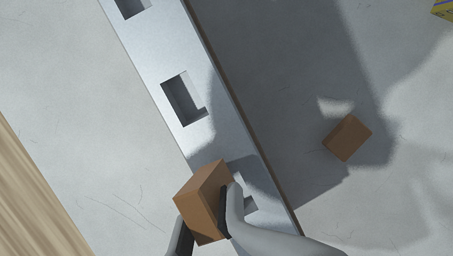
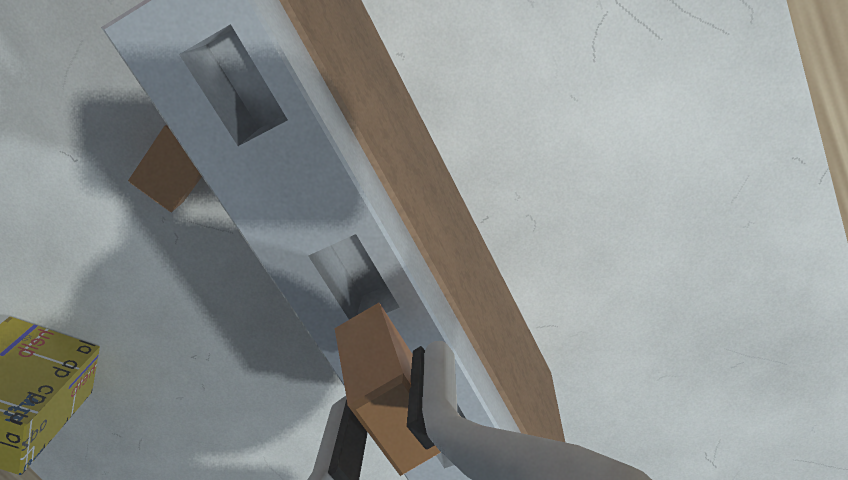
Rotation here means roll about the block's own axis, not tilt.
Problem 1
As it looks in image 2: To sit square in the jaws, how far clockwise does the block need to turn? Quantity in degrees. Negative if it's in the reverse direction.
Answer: -8
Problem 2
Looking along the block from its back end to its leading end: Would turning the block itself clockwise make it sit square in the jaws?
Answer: No
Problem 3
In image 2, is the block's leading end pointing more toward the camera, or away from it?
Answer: Away
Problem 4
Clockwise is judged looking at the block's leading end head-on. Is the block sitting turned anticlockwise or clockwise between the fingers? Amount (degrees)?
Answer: Anticlockwise, 8 deg
